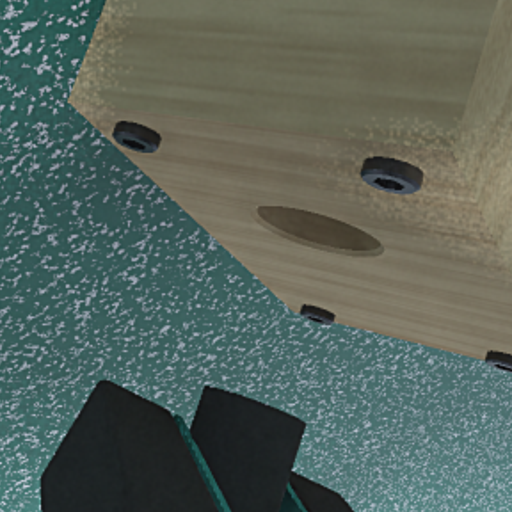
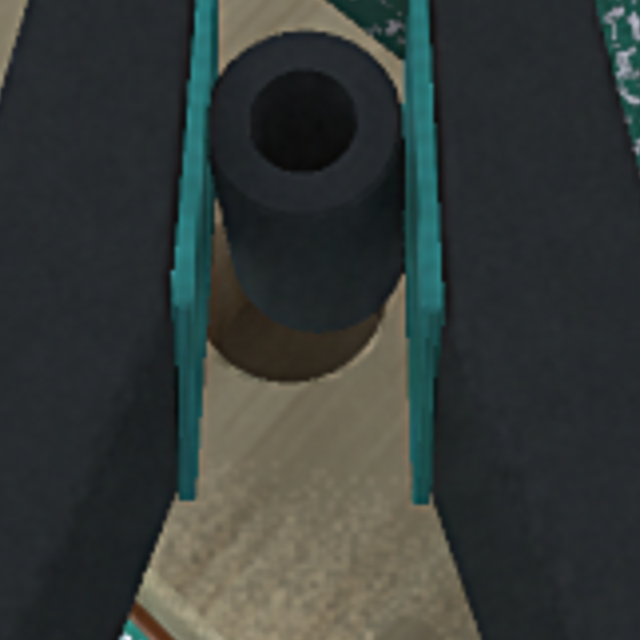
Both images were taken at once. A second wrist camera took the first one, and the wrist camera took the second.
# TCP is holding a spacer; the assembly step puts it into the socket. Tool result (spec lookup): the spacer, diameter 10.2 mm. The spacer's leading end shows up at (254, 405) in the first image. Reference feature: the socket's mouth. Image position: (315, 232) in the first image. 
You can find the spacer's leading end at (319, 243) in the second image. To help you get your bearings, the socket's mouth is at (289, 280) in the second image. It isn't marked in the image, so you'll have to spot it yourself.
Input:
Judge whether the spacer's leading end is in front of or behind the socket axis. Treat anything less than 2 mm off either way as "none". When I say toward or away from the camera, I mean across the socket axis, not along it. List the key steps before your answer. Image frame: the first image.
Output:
The first image: tip at (254, 405), socket at (315, 232)
The second image: tip at (319, 243), socket at (289, 280)
Let g be the gap along the axis, d the offset away from the first image's camera, and s the offset to the right in the first image
s ≈ -0.5 mm
In the first image it looks 18.4 mm out along the axis: 0.96 g + 0.26 d = 18.4
In the second image it looks 1.7 mm out along the axis: 0.32 g + 0.91 d - 0.27 s = 1.7
Solving: g = 20.7 mm, d = -5.5 mm
=> in front
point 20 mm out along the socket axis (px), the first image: (259, 405)
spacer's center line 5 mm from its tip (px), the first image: (238, 452)
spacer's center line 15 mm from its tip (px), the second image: (305, 143)
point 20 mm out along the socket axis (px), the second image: (269, 167)
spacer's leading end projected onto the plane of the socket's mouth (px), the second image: (335, 353)
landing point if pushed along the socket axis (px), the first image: (315, 216)
